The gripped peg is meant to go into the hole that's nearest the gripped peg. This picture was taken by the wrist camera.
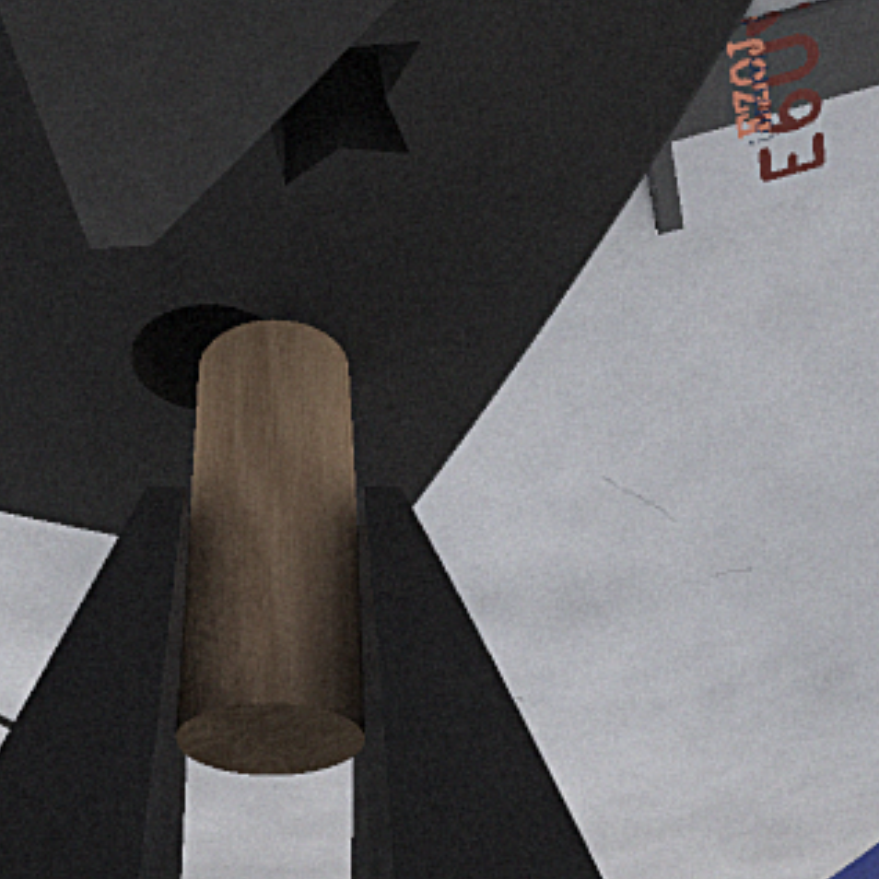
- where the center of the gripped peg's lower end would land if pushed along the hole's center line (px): (273, 371)
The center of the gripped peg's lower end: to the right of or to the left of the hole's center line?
right
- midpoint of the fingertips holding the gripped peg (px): (273, 529)
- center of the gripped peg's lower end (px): (273, 372)
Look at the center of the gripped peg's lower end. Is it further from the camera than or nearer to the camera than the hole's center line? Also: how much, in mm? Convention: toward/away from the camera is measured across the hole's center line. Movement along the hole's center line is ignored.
1 mm further
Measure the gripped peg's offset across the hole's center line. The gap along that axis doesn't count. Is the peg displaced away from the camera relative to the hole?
Yes
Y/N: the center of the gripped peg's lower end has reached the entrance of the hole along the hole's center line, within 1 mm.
yes
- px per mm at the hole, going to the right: 10.5
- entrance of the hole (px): (210, 360)
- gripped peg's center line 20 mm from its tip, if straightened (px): (273, 547)
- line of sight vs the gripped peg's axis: 48°
